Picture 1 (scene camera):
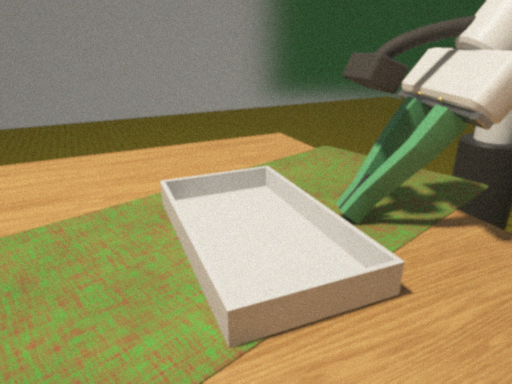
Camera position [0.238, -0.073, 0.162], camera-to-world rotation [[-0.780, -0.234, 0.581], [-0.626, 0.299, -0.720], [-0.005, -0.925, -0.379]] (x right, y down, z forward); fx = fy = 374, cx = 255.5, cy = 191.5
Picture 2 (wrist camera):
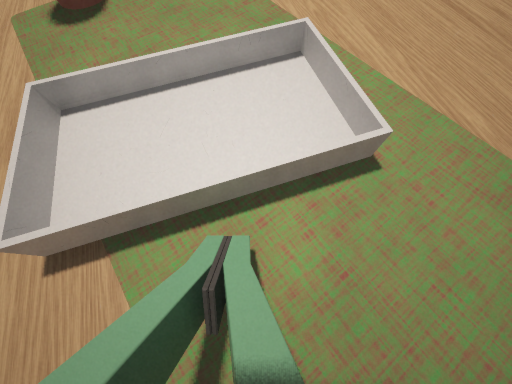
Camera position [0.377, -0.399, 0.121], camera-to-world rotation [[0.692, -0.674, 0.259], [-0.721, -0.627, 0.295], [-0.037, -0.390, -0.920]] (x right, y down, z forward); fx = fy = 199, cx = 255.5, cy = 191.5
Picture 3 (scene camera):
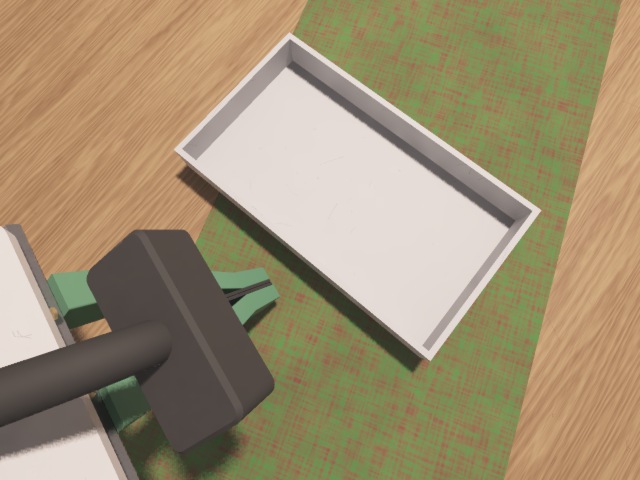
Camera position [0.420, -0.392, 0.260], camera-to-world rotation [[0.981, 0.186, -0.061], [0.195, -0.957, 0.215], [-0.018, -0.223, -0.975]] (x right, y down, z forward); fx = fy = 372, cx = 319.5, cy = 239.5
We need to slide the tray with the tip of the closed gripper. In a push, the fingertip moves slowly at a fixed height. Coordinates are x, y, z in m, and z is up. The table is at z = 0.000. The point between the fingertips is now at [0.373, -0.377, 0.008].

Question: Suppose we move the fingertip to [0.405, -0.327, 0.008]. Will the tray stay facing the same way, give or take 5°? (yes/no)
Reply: yes
